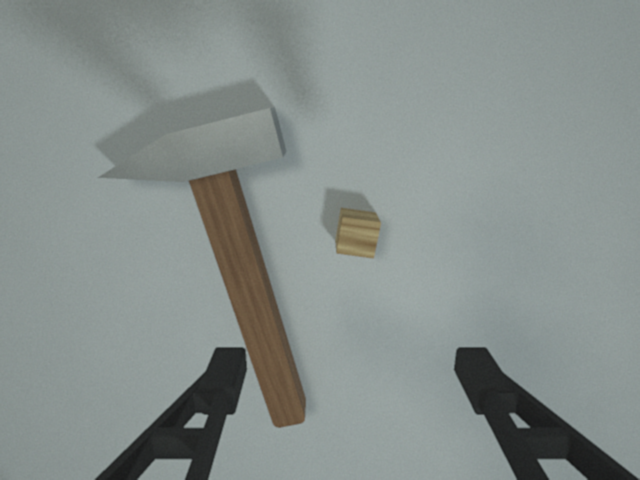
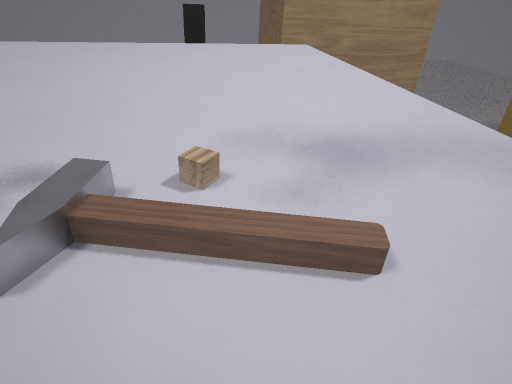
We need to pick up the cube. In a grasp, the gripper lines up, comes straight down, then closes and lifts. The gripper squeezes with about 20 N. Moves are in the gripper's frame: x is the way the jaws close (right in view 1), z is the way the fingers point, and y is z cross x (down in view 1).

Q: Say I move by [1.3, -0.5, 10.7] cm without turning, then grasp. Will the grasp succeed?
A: No.
